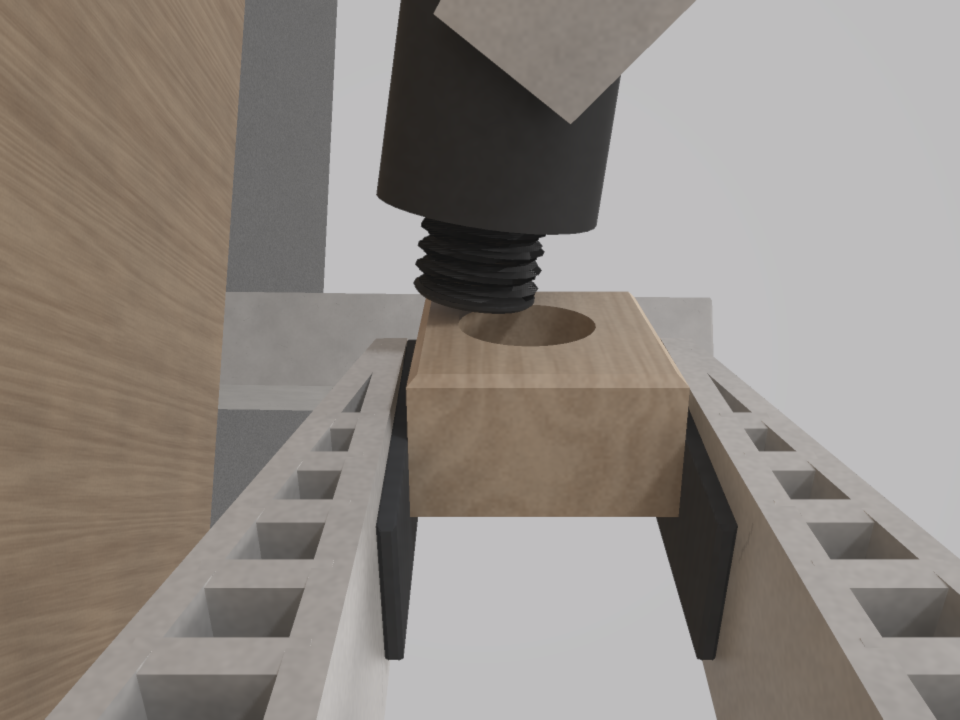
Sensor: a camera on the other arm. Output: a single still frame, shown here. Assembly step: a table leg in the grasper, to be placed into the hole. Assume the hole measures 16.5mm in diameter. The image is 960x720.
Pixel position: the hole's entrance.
[526, 323]
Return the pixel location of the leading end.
[474, 295]
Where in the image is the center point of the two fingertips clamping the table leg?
[499, 65]
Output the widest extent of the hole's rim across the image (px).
137
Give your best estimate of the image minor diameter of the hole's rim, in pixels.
42
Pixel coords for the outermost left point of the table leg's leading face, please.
[417, 287]
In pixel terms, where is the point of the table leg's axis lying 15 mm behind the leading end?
[491, 177]
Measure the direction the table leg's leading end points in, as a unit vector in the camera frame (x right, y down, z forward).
[-0.14, 0.93, 0.34]
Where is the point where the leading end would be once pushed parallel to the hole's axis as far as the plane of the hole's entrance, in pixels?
[474, 307]
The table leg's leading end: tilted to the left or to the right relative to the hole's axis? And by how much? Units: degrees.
8 deg left
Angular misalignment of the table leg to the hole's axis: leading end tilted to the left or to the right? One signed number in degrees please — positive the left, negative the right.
8
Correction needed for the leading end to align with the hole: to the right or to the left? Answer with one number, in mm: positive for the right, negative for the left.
6.5
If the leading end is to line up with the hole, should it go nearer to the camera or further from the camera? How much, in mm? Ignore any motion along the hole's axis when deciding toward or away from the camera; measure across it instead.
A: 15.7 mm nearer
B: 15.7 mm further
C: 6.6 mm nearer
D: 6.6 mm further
C
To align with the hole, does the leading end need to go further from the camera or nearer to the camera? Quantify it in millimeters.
6.6 mm nearer
